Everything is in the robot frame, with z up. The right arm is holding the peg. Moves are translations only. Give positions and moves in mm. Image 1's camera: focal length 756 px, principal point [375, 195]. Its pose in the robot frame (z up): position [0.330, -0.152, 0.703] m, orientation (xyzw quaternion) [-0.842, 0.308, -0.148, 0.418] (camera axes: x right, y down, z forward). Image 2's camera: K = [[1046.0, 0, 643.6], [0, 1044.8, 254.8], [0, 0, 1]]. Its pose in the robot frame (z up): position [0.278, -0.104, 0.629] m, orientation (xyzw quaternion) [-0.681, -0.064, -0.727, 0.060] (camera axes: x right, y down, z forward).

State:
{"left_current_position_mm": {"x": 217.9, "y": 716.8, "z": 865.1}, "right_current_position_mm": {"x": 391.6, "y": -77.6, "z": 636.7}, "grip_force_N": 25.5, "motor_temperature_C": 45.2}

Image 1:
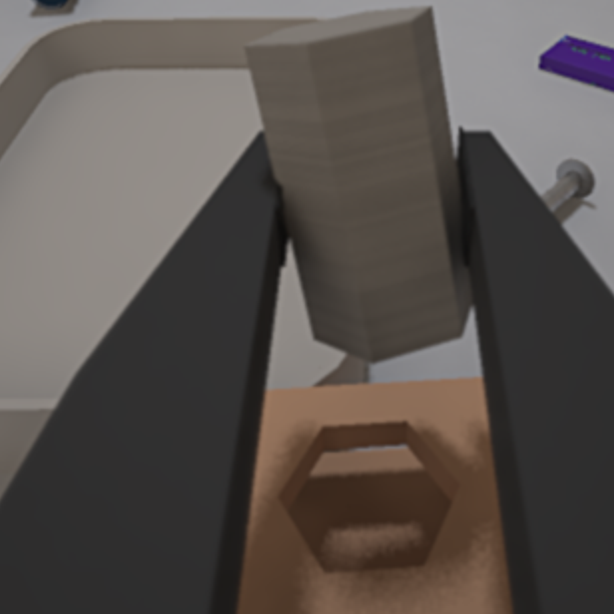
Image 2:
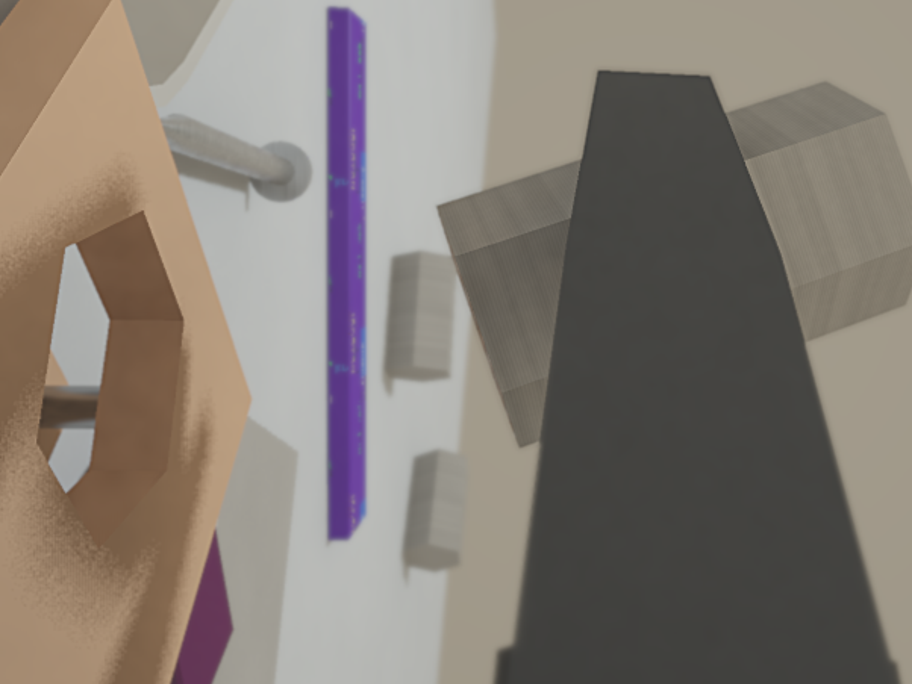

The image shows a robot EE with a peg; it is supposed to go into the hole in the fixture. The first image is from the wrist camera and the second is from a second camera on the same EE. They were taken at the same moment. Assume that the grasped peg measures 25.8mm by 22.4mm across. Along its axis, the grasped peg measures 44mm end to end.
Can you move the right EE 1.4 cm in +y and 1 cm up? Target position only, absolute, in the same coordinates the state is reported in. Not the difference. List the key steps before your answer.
Now at {"x": 391.6, "y": -77.6, "z": 636.7}
Move by {"x": 0.0, "y": 14.0, "z": 10.0}
x: 391.6 + 0.0 = 391.6
y: -77.6 + 14.0 = -63.6
z: 636.7 + 10.0 = 646.7
Answer: {"x": 391.6, "y": -63.6, "z": 646.7}
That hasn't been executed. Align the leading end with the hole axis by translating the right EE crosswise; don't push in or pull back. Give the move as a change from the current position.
{"x": -10.1, "y": -5.2, "z": 0.0}
